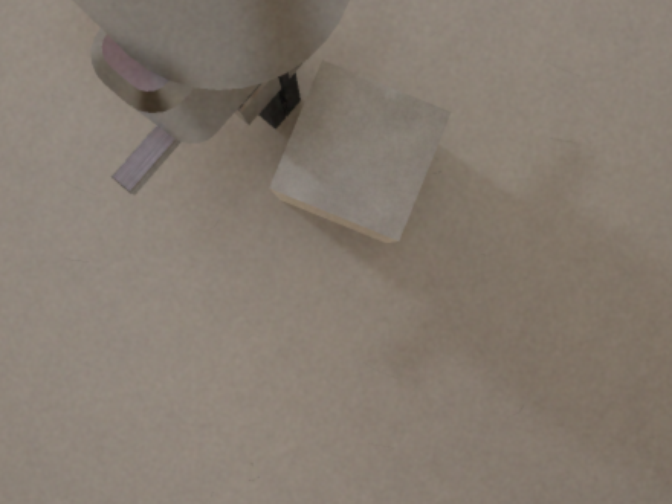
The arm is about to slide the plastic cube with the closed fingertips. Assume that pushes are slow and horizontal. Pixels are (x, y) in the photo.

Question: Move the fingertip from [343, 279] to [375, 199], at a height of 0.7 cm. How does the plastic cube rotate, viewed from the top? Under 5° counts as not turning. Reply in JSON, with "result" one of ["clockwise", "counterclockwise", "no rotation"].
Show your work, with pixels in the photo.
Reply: In the photo, it goes mostly up.
The center of mass is at [357, 160]. Projected to the push's height, it's at [355, 166].
The push's line passes right of the center of mass.
Pushing up, right of the center of mass, turns it counterclockwise.
Answer: {"result": "counterclockwise"}
